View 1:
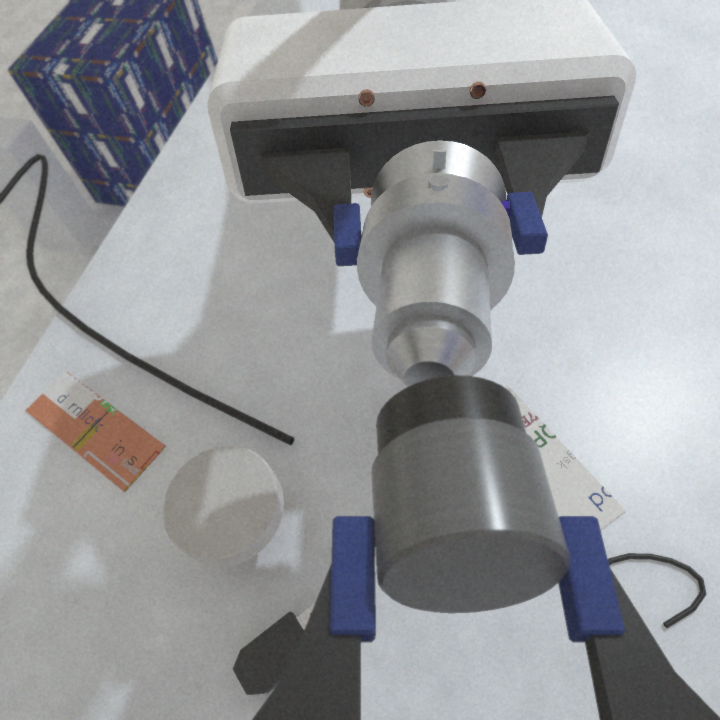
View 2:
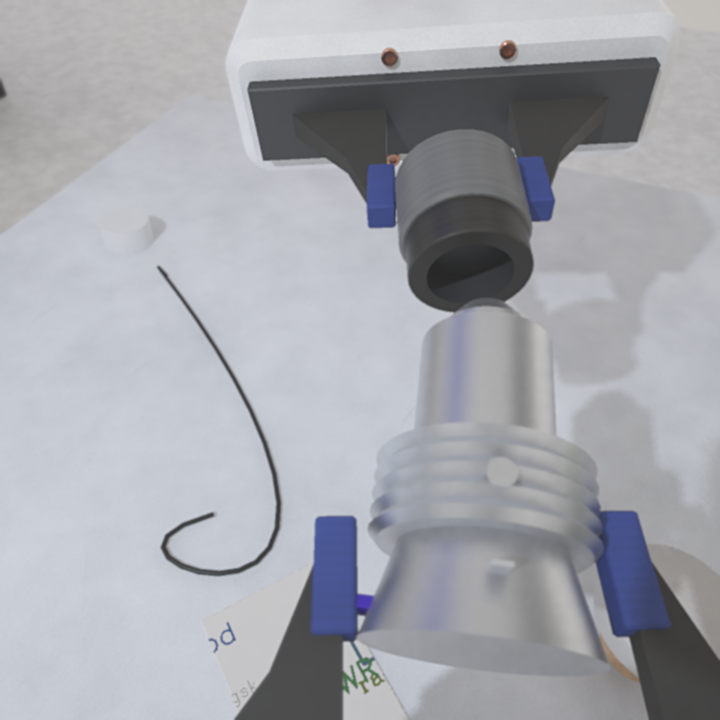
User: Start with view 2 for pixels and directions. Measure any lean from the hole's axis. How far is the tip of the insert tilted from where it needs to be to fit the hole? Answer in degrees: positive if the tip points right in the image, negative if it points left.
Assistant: +8°

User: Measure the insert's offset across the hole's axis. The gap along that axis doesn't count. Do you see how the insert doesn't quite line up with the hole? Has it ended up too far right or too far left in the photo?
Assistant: It's ended up too far right.
